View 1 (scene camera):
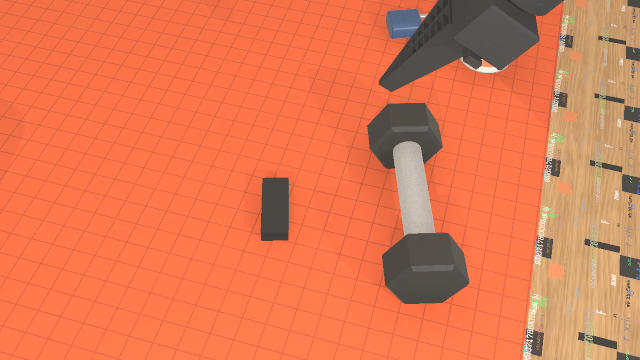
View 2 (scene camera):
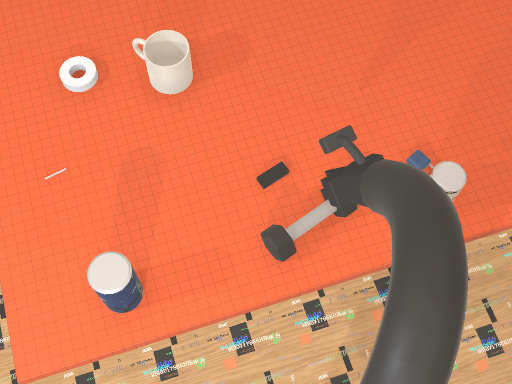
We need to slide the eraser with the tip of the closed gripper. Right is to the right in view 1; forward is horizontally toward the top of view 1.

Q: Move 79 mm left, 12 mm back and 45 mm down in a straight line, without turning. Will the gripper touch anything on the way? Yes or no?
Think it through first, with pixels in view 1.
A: Path of the gripper's tip: (385, 86) to (282, 135)
Height above the table: 106 mm to 61 mm
Nothing is in the way.
Answer: No
